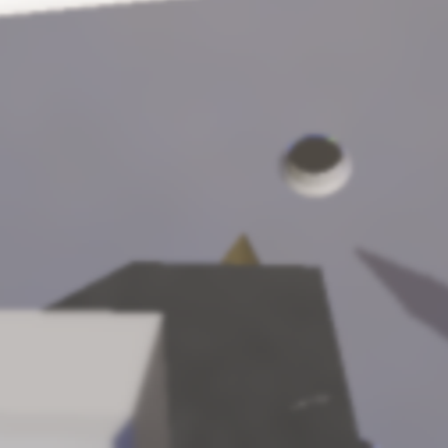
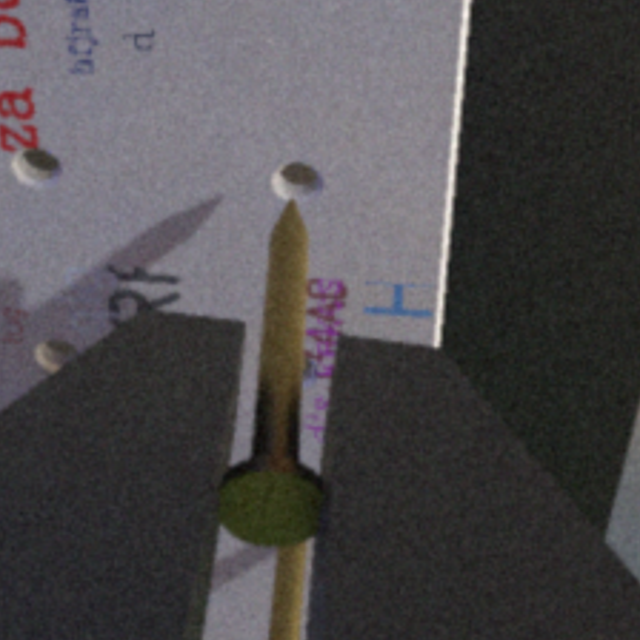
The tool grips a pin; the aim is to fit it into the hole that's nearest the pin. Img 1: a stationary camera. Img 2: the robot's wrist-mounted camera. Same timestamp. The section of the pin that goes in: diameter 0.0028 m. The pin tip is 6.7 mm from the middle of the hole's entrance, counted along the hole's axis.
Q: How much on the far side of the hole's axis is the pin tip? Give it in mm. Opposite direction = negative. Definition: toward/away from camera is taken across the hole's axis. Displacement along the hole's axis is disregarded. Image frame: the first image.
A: 1
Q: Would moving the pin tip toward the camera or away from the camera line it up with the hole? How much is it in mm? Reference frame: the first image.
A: toward, 1 mm
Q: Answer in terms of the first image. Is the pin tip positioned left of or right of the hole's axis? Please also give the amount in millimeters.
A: left, 4 mm
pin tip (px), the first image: (243, 236)
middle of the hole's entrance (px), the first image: (315, 165)
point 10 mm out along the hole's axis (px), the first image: (313, 262)
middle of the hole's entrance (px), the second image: (297, 182)
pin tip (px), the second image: (292, 199)
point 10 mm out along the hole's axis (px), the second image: (287, 270)
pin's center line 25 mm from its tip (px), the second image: (272, 490)
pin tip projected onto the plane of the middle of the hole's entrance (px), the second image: (299, 144)
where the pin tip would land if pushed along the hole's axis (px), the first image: (246, 172)
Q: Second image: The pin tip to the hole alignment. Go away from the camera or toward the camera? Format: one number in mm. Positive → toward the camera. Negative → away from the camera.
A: -4
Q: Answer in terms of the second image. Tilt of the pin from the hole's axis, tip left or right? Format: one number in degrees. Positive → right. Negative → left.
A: -2
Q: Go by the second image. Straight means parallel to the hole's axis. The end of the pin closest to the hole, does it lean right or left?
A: It leans left.
